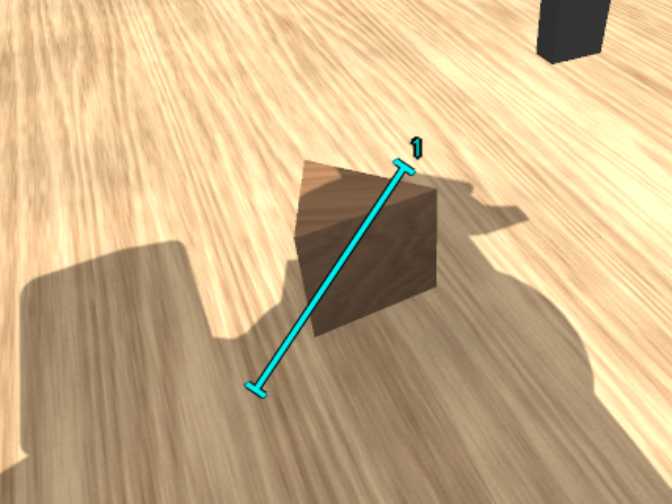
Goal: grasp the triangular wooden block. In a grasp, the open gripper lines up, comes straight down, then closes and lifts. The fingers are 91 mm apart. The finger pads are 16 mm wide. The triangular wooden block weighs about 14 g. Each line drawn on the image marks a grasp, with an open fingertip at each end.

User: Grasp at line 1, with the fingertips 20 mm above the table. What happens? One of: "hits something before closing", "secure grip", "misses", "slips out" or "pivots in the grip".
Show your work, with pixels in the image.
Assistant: Open fingertips: (255, 389) and (404, 166)
Way in: clear.
The fingers overlap it by 18 mm from their tips.
Width at the pads: 29 mm
Once gripped, the pads press on it head-on.
Weight: about 14 g
Center of mass: (352, 246), 4 mm horizontally from the middle of where it's gripped
The pads can hold that.
Answer: secure grip
